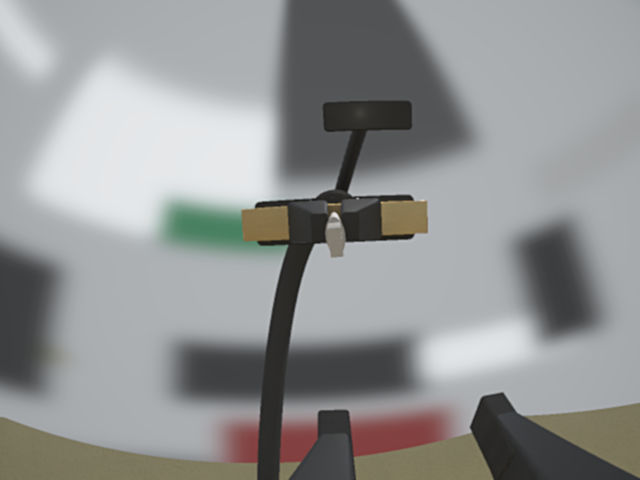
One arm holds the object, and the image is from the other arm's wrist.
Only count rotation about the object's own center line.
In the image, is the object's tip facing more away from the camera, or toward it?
toward

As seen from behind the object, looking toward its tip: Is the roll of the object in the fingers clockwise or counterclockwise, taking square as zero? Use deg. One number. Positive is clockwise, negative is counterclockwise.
4
